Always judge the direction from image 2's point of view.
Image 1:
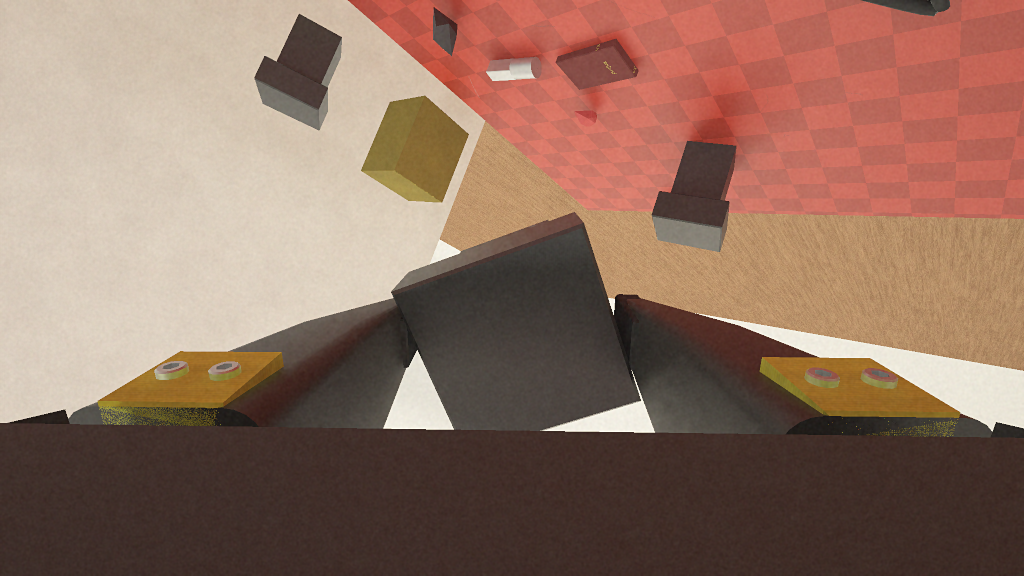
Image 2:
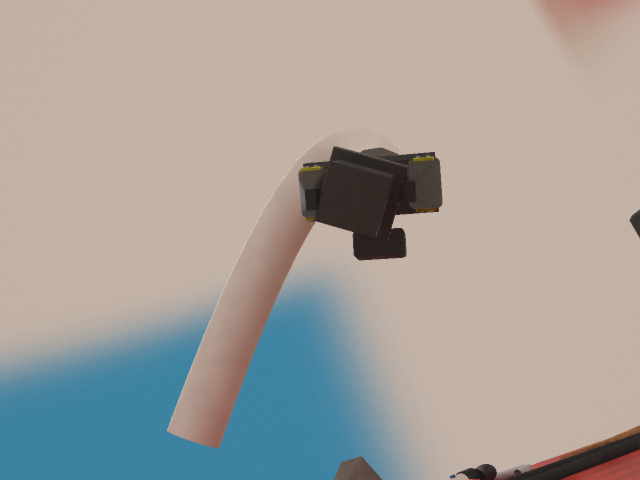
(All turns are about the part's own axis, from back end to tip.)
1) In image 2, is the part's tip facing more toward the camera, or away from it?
Toward

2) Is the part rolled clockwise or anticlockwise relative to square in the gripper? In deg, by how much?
20 degrees clockwise

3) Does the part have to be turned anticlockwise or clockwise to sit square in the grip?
Anticlockwise
